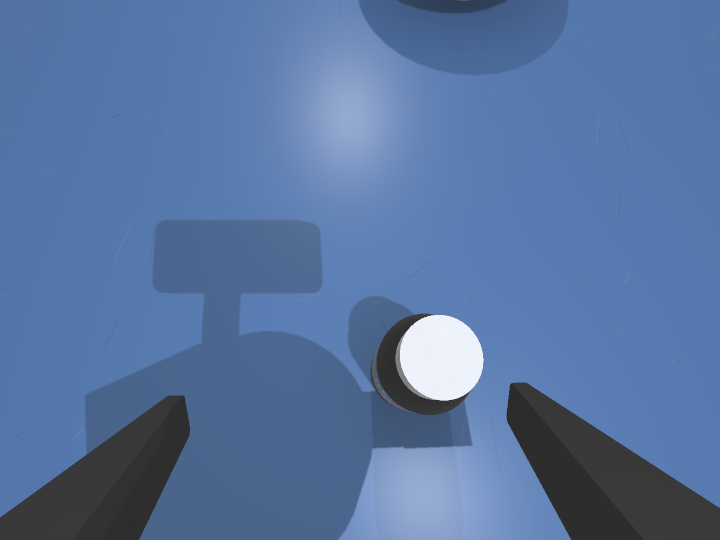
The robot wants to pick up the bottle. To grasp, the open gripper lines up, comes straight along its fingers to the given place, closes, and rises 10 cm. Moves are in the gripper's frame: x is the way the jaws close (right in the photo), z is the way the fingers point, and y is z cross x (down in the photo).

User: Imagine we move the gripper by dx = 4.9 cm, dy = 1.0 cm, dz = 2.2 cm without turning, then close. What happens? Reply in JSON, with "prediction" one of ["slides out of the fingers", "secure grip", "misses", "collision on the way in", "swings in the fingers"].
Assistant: {"prediction": "slides out of the fingers"}

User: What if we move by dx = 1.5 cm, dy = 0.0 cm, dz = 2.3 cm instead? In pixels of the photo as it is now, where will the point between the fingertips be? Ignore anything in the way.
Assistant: [388, 366]

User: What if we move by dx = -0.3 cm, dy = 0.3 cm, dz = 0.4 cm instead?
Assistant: [342, 405]

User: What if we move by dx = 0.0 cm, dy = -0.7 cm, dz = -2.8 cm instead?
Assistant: [351, 457]

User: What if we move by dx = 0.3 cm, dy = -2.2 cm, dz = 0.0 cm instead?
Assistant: [358, 345]

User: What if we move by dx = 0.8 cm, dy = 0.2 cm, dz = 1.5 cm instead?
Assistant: [373, 383]

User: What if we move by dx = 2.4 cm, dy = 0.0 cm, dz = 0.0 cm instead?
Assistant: [425, 403]

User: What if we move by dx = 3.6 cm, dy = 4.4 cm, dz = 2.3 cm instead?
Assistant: [439, 457]
